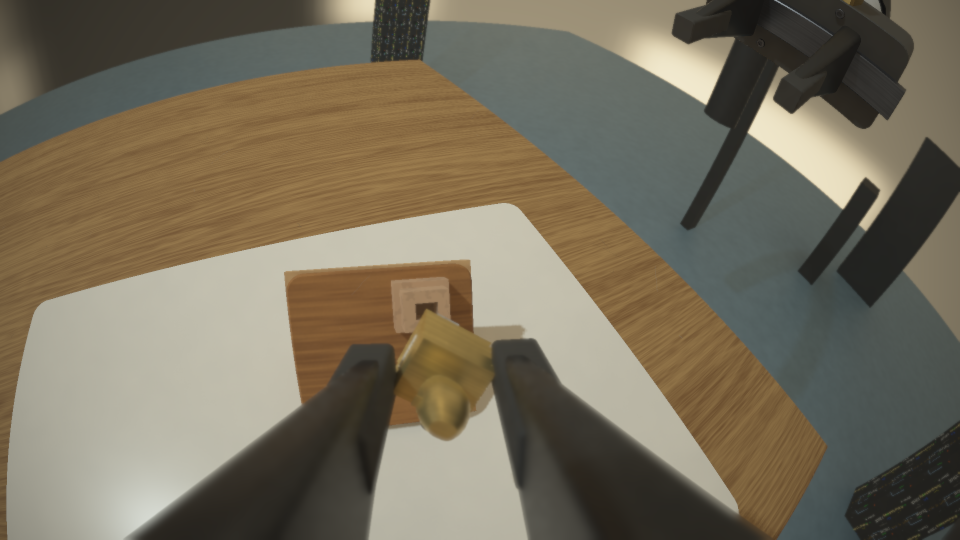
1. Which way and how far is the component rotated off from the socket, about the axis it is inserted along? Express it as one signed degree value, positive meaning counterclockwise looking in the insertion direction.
-31°
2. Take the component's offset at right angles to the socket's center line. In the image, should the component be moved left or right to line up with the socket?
Left
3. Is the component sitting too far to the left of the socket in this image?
No
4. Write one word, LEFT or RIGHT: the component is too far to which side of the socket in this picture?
RIGHT
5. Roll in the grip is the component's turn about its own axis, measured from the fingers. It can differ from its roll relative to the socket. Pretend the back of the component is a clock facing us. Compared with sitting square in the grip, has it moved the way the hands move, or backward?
It has moved the way the hands move, 31°.
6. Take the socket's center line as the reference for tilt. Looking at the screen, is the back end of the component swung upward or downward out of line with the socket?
downward
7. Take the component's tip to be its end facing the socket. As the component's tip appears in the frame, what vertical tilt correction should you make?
Tip tilted down
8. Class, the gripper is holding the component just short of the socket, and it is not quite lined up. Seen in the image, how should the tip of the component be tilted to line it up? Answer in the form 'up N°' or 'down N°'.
down 5°
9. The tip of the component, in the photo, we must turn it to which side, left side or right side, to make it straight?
left
